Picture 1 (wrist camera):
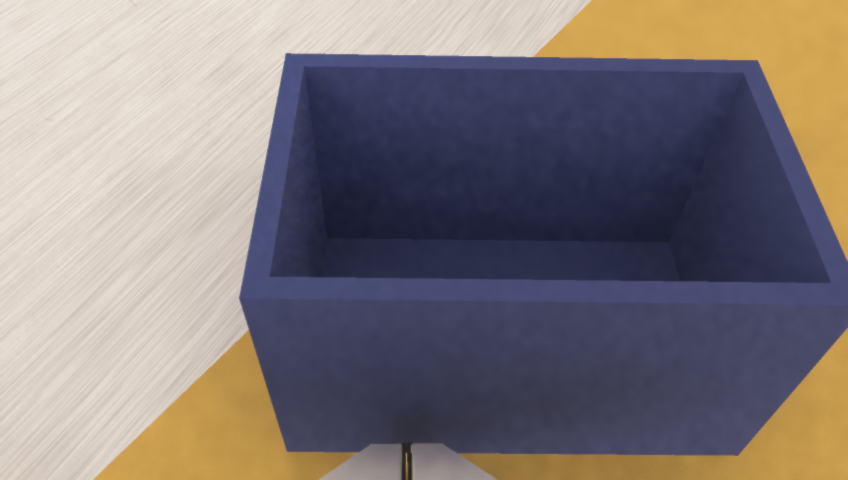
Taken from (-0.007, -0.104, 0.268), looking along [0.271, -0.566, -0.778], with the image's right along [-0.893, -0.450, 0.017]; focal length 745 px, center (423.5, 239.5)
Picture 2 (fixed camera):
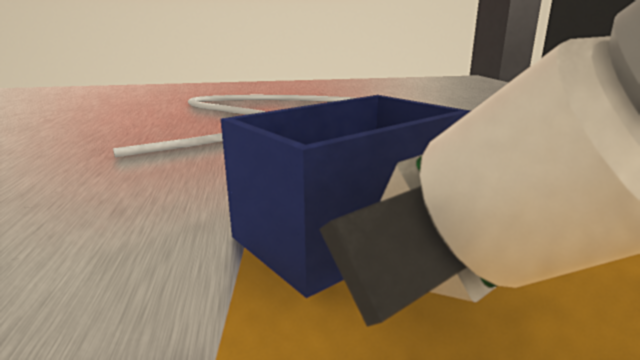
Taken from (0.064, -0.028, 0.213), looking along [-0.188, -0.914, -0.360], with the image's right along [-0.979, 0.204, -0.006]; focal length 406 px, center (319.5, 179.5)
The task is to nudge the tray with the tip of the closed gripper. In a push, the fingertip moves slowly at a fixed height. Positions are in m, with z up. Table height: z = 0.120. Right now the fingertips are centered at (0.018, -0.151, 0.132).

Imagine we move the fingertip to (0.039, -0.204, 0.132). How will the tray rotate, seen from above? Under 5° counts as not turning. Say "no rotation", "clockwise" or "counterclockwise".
clockwise

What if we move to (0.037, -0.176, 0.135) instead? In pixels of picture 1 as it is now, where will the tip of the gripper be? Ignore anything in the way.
(383, 327)
